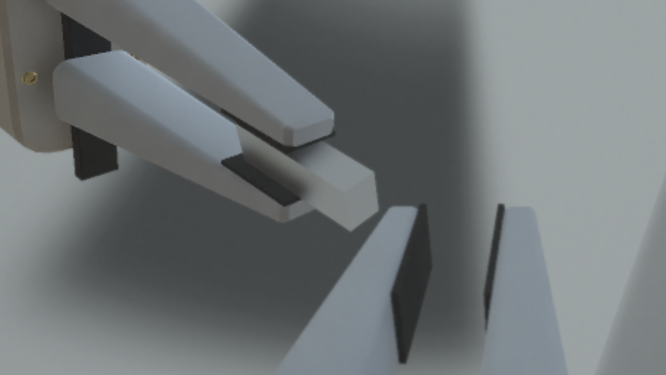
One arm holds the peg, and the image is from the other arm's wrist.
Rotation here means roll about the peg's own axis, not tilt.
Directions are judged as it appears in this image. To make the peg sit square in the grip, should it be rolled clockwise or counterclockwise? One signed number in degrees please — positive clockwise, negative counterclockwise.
13

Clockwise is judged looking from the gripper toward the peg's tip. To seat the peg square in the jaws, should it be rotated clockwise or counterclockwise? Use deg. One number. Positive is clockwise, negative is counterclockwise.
-13
